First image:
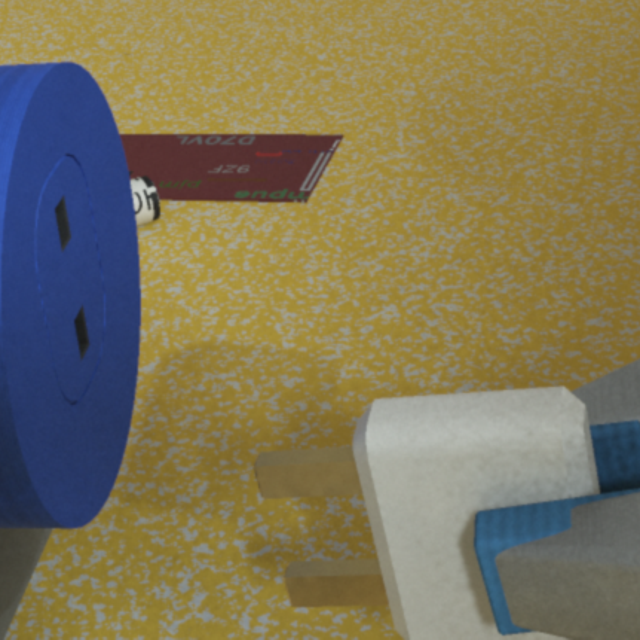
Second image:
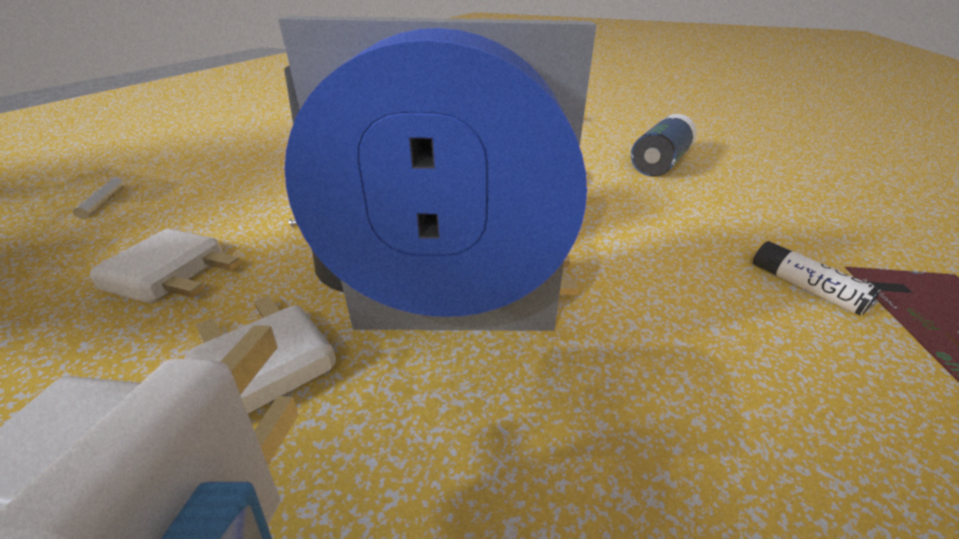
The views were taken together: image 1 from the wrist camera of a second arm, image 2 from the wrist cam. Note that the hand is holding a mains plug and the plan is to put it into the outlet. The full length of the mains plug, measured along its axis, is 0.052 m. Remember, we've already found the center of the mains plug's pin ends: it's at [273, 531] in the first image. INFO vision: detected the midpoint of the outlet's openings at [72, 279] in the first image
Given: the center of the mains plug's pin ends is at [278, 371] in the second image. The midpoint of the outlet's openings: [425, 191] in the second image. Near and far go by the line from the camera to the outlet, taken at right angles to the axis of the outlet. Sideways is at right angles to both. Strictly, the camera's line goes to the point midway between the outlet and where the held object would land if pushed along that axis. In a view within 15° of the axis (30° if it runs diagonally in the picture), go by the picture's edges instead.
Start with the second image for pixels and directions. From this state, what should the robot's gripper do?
Swing the mains plug's rear end 7° right and 4° away from the camera, pivoting on its tip. Move the mains plug 15.8 mm right and 41.6 mm toward the camera. Then push it straight in.
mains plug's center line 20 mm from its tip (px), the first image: [393, 526]
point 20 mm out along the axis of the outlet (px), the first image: [181, 276]
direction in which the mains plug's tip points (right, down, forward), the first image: [-0.95, 0.10, 0.31]
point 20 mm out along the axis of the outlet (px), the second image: [415, 228]
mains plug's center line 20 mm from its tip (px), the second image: [227, 440]
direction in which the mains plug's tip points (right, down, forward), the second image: [0.07, -0.47, 0.88]
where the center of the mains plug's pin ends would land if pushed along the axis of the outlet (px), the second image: [328, 276]
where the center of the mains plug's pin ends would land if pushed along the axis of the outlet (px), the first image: [48, 528]
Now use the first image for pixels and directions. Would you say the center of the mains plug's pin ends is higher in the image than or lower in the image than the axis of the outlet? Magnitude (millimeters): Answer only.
42.8 mm lower
